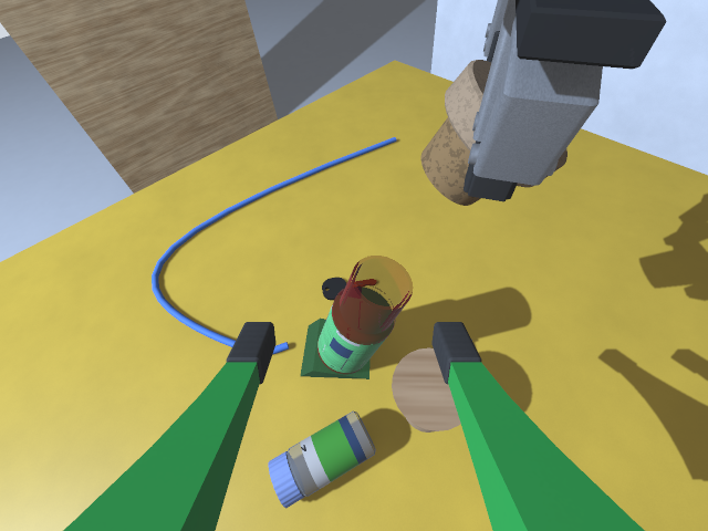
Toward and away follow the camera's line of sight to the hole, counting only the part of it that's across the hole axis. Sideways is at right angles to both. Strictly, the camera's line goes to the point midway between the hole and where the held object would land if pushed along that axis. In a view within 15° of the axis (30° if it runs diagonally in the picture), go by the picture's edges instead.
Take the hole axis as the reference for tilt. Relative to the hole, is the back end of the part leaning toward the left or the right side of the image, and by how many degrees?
Toward the right side, 16 degrees
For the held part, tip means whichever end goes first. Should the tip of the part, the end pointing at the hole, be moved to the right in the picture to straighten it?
Yes
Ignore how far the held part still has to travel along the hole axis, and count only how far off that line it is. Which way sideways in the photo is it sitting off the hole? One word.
right
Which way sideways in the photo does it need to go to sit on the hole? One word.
left
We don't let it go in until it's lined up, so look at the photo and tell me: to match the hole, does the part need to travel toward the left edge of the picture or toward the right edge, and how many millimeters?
Toward the left edge, 1.6 mm
